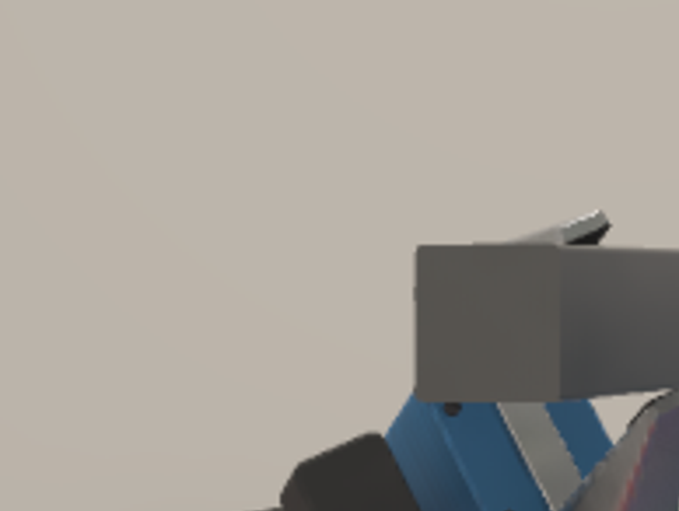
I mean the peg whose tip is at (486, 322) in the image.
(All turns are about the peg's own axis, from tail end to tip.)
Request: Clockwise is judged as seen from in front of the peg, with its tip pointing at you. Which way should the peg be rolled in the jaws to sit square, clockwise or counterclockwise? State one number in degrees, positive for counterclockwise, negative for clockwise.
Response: 30.8

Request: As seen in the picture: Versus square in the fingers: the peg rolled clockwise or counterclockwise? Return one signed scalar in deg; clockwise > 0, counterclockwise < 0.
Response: 30.8

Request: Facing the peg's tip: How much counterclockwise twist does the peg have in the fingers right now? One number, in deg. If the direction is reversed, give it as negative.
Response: -30.8
